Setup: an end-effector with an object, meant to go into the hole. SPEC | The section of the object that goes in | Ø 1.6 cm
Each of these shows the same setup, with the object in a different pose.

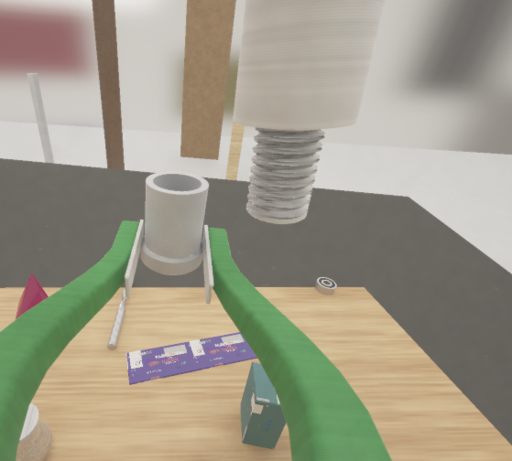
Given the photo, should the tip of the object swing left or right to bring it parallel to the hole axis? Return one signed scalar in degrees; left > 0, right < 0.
6
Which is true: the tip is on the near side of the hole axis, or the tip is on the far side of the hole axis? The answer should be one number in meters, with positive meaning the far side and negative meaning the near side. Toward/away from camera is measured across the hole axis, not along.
-0.0161
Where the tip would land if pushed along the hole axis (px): (273, 216)

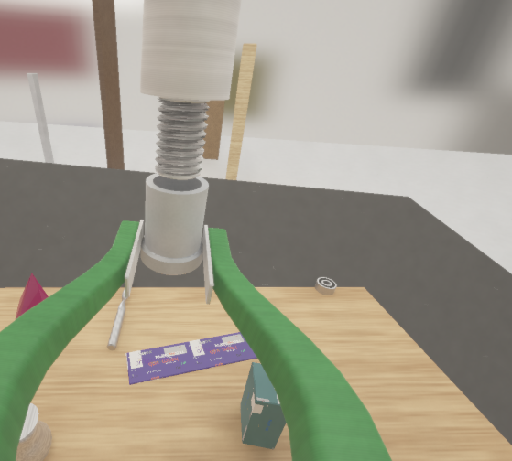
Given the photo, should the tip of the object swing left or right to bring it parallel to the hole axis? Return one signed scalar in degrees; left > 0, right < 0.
0
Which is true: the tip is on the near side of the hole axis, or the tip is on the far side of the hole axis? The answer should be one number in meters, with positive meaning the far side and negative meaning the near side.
0.0000
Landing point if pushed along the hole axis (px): (177, 181)

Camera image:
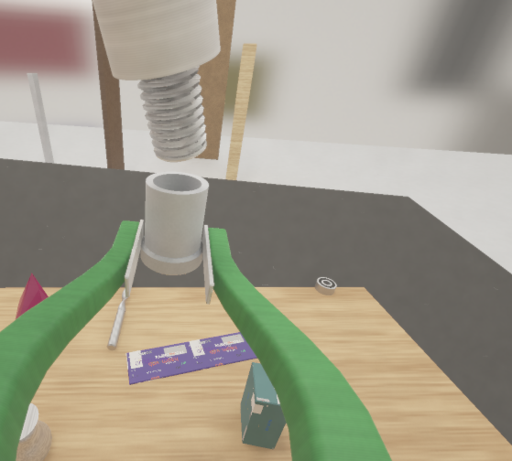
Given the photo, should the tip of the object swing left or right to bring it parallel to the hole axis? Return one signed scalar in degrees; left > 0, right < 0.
14
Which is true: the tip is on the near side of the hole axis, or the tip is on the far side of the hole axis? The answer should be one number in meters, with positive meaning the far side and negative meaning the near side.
-0.0072
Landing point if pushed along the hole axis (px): (177, 189)

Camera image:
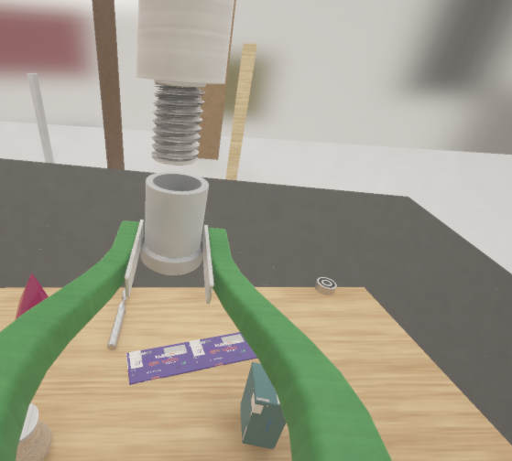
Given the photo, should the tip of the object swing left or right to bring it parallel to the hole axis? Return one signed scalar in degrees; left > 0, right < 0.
0
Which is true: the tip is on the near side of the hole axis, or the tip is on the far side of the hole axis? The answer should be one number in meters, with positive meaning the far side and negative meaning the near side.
0.0026
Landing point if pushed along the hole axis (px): (173, 178)

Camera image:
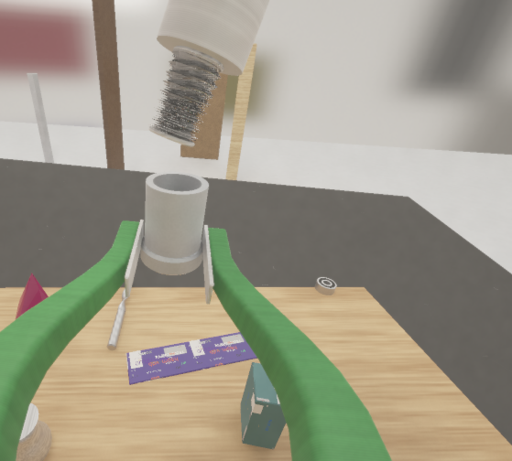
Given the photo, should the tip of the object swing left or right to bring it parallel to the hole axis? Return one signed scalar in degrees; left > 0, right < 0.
-16
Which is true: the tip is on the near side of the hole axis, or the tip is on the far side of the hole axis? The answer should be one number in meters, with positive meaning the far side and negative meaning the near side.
0.0001
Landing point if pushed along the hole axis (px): (168, 181)

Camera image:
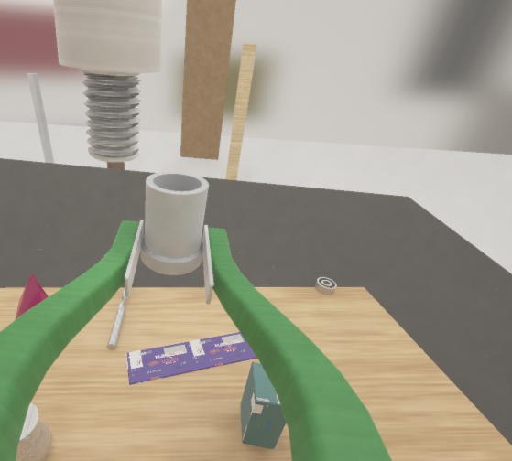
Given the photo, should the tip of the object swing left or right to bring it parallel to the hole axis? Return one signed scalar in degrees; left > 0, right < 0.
-1
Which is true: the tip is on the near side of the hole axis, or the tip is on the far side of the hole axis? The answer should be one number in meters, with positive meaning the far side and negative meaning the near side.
-0.0027
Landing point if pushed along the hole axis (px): (115, 182)

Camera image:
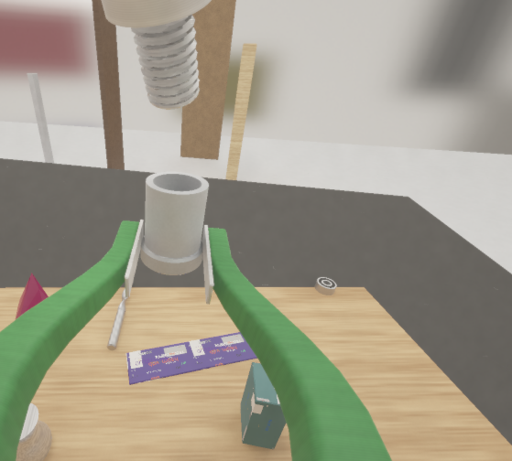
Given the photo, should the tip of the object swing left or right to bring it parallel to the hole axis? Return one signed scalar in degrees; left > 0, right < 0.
11
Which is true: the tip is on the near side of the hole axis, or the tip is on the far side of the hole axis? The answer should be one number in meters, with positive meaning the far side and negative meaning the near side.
0.0030
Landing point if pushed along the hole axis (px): (168, 178)

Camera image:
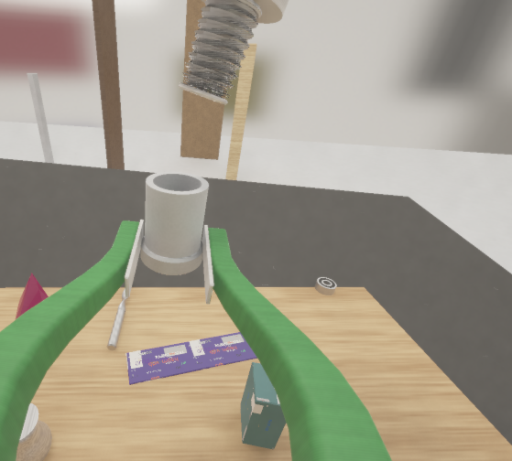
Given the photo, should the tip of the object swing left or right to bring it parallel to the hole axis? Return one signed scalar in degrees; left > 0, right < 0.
-14
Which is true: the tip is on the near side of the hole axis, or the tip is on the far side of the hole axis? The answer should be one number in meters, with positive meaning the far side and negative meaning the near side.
0.0022
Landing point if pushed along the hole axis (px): (192, 181)
